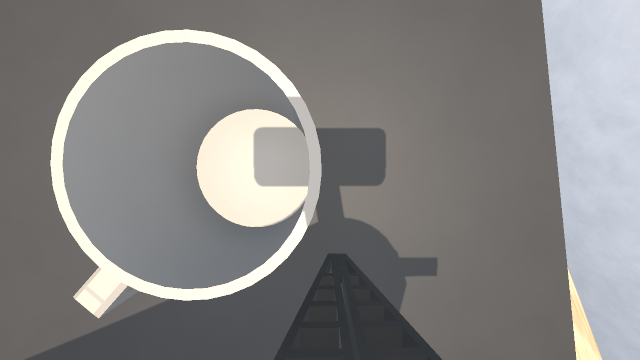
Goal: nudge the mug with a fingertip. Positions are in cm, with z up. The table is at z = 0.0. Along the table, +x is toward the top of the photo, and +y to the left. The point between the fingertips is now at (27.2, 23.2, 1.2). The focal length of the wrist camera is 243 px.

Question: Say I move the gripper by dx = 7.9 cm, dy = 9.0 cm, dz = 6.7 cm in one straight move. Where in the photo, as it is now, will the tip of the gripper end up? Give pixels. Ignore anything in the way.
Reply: (52, 79)

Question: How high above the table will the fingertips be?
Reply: 8.0 cm

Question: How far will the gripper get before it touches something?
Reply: About 2.7 cm

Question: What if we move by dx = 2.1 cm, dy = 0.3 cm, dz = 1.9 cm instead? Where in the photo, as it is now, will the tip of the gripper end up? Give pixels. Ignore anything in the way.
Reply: (333, 231)
